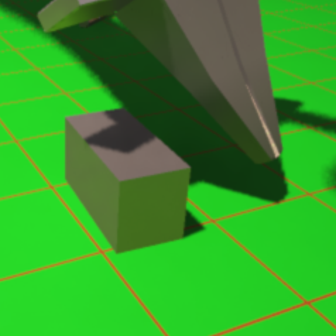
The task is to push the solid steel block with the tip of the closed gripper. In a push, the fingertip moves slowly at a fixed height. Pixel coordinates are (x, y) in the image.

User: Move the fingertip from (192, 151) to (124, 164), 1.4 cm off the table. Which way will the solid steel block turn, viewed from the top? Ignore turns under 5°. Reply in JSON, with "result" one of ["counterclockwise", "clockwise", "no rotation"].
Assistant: {"result": "counterclockwise"}
